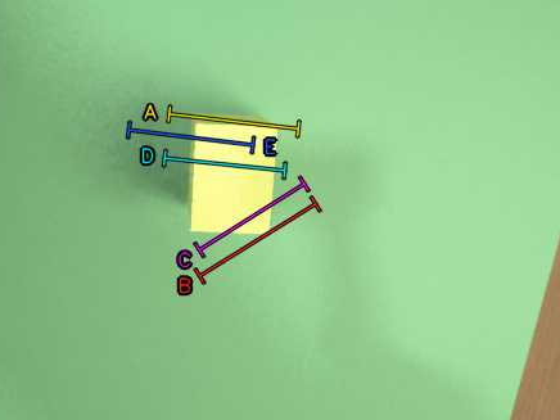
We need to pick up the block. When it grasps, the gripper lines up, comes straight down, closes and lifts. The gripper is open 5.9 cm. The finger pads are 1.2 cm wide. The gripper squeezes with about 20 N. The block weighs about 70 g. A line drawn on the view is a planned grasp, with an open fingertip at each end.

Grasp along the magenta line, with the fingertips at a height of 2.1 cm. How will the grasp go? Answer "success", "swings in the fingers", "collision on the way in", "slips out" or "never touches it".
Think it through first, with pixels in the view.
Open fingertips: [199, 249] and [304, 183]
Way in: clear.
The fingers overlap it by 2.7 cm from their tips.
They meet a corner or a slope.
That's too steep for friction to hold.
Answer: slips out
